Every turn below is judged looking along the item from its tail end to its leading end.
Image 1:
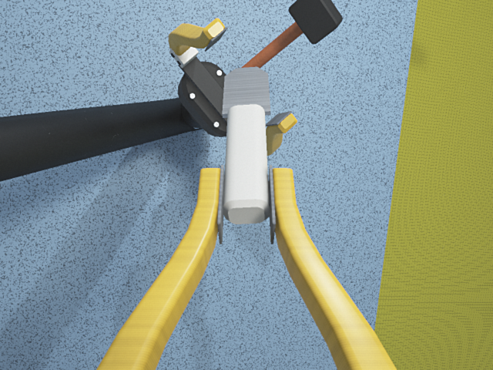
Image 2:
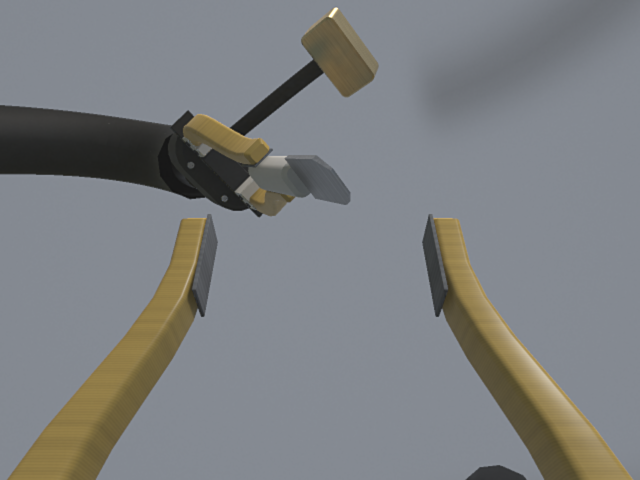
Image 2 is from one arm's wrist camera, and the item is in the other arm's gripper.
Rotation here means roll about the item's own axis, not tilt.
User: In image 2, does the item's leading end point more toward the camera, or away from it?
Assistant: toward
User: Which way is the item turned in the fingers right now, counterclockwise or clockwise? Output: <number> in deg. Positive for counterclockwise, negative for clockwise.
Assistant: +4
